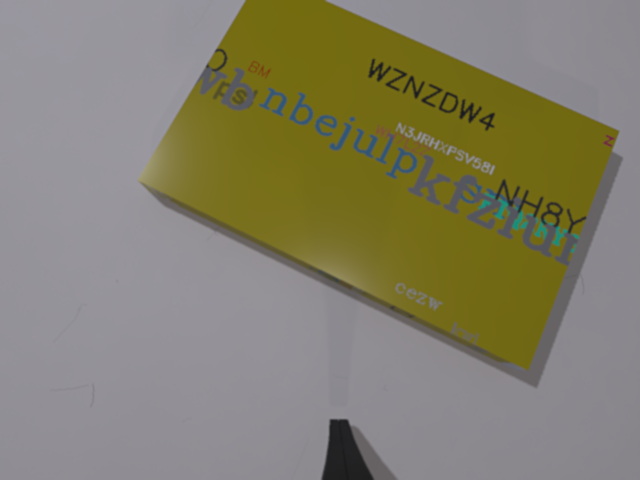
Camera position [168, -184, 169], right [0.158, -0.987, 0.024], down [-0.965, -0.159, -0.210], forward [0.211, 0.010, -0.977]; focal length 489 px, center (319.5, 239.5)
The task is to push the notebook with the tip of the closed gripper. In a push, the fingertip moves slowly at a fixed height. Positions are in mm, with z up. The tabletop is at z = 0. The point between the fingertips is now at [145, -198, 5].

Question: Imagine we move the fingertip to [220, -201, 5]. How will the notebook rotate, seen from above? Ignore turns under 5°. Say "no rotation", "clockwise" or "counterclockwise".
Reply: no rotation
